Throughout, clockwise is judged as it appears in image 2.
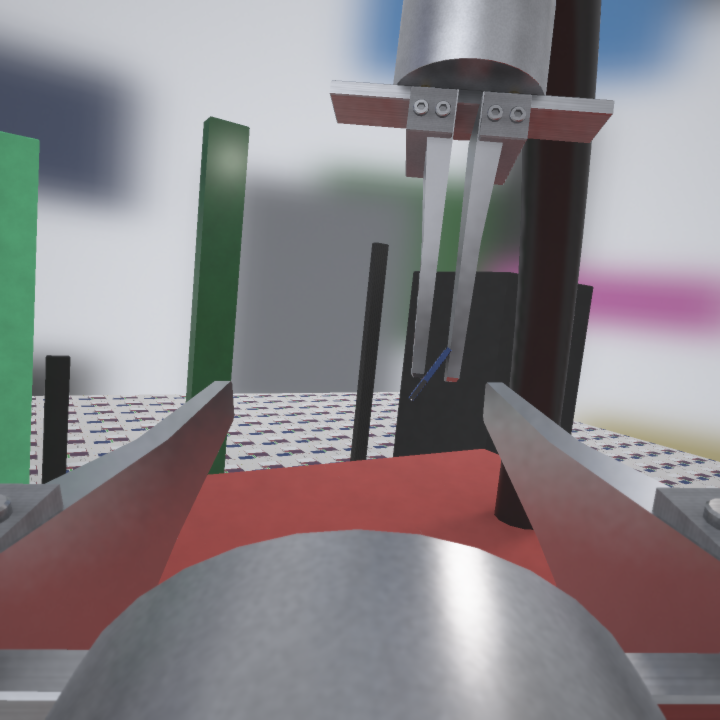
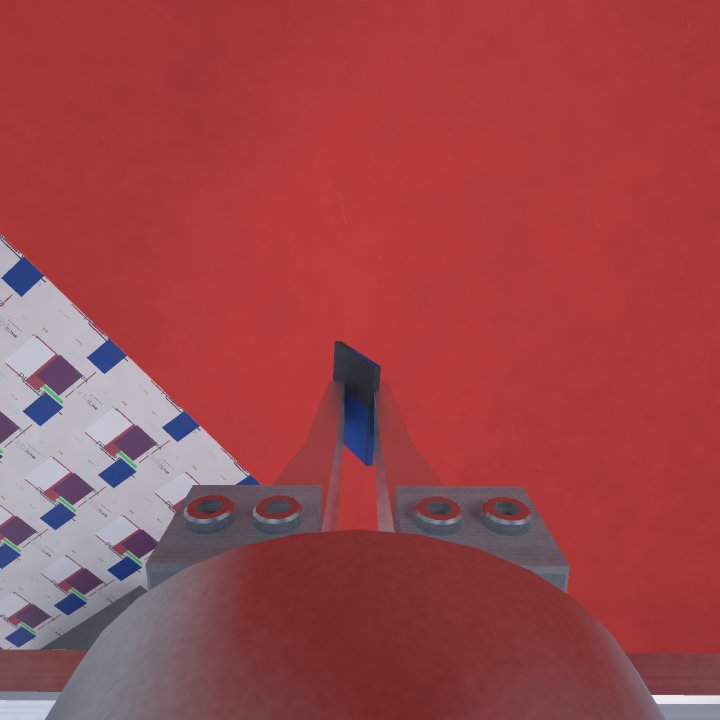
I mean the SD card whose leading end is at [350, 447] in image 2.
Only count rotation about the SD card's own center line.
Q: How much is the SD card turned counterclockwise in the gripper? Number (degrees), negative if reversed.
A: 30
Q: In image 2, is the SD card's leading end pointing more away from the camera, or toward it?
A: away
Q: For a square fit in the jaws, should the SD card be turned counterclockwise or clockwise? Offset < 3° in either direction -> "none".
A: clockwise
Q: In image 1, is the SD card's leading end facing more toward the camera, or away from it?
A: toward
